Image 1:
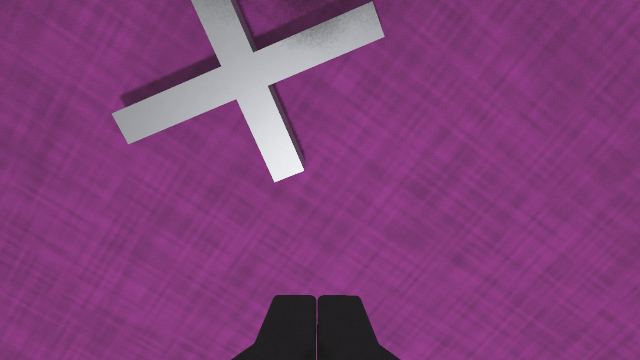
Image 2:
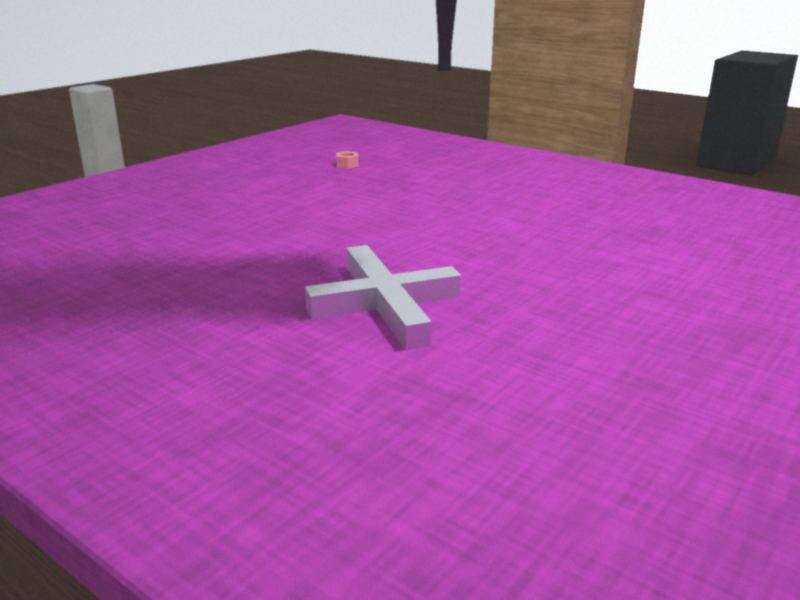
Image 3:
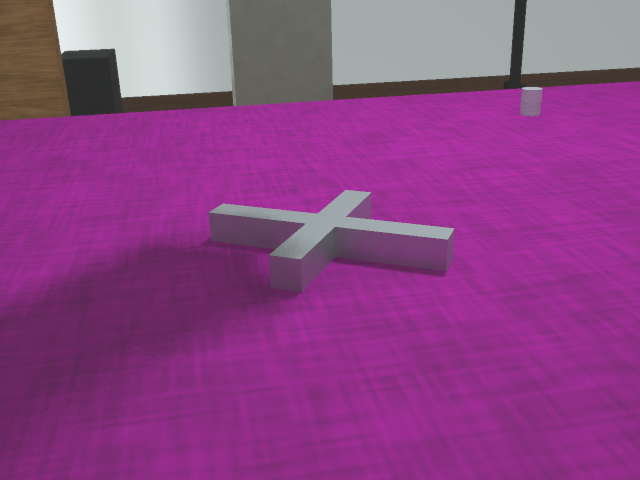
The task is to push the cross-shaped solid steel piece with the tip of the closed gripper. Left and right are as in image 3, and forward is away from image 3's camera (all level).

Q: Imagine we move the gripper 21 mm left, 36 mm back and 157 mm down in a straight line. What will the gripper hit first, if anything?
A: The cross-shaped solid steel piece
